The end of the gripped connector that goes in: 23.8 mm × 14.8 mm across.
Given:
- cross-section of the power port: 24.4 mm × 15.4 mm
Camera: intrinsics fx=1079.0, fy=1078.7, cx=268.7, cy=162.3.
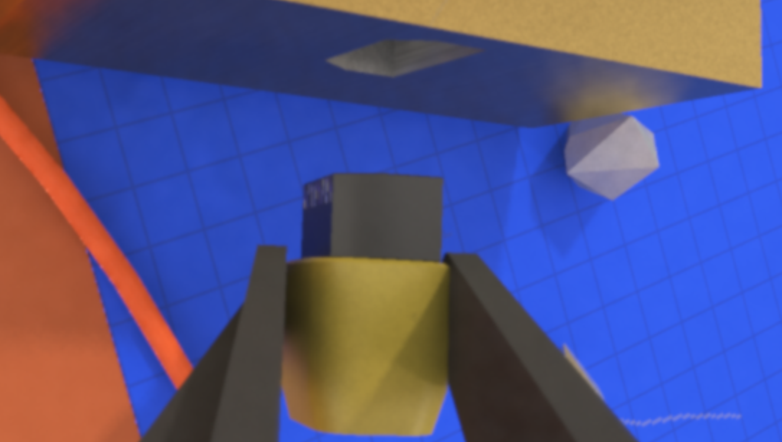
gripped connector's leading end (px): [366, 181]
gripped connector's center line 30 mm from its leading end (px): [359, 387]
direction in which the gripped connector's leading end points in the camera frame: [0.04, -0.99, 0.12]
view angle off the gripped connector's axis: 84 deg
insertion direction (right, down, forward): [0.04, -0.99, 0.12]
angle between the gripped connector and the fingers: 72 deg
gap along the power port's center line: 19.6 mm
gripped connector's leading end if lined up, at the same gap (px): [393, 184]
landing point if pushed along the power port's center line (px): [370, 52]

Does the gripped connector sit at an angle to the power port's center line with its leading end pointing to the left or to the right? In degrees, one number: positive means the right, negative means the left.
0

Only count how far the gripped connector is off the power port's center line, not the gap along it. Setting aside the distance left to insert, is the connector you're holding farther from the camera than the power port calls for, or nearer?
Nearer

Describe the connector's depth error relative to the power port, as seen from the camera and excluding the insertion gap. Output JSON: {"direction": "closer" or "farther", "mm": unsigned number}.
{"direction": "closer", "mm": 3.2}

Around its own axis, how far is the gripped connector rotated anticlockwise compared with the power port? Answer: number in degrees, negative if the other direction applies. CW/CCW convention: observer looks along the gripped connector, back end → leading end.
15

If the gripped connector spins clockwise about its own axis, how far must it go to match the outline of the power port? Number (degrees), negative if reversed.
15
